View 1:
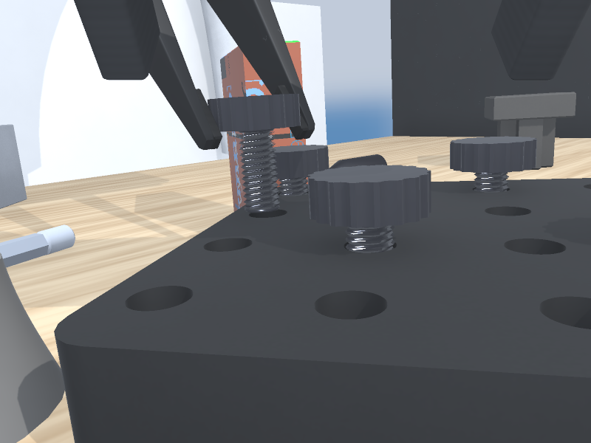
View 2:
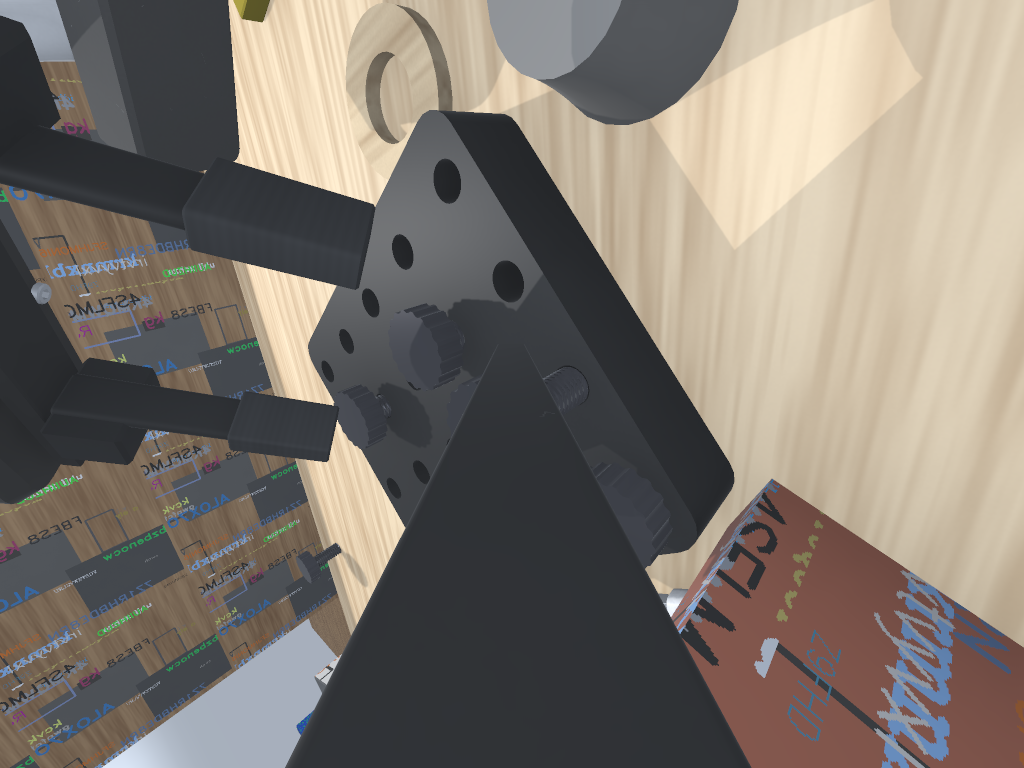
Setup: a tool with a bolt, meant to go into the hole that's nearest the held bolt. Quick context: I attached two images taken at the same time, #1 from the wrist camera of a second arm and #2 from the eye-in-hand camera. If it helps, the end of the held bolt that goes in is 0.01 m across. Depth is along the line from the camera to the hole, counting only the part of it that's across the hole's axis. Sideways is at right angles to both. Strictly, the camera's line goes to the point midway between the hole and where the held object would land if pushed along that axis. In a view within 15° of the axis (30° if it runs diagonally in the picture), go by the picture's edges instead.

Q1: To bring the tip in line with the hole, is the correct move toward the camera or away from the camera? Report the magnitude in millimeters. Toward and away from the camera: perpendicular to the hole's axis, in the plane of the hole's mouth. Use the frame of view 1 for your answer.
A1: 0 mm
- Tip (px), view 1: [262, 209]
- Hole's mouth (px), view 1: [268, 213]
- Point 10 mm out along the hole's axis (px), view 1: [265, 177]
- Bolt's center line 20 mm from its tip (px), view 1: [256, 136]
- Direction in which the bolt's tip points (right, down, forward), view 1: [0.06, 0.97, 0.23]
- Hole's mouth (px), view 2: [570, 385]
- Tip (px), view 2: [572, 385]
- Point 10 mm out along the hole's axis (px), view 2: [546, 400]
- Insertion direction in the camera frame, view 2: [0.67, -0.35, 0.66]
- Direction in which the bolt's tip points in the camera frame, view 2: [0.67, -0.35, 0.66]
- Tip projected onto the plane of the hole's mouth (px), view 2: [574, 383]
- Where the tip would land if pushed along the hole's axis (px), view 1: [262, 213]
